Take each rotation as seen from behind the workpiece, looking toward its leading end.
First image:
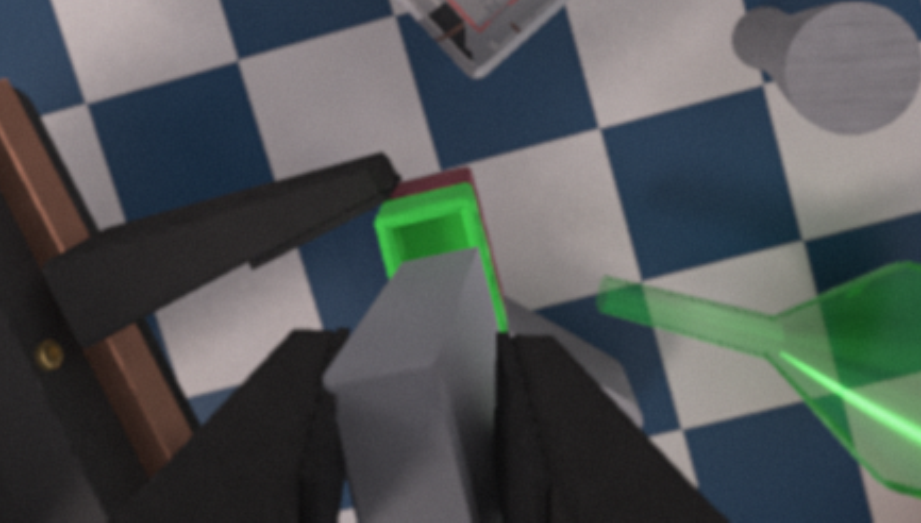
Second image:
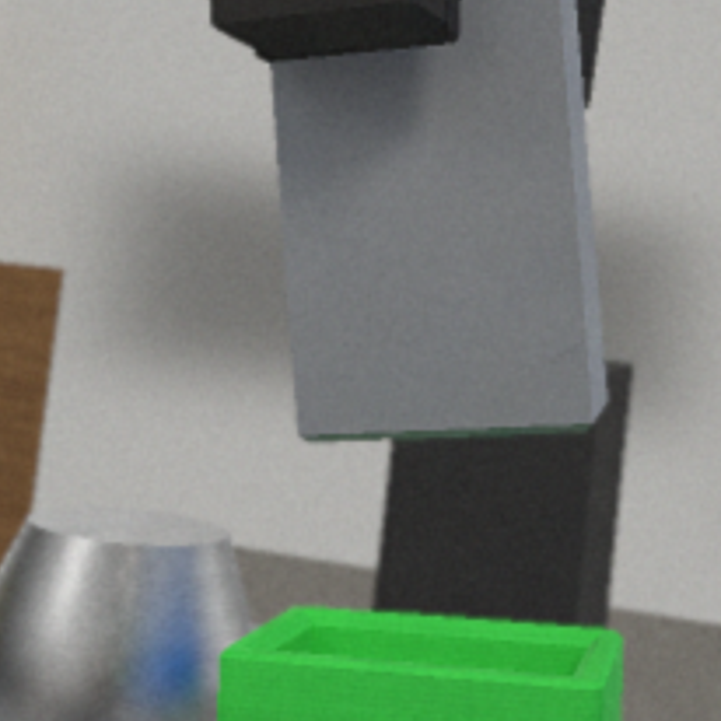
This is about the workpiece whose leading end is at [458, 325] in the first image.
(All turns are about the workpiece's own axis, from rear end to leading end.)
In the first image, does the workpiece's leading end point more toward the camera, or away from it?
away
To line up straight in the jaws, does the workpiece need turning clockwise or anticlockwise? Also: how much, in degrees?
clockwise, 16°
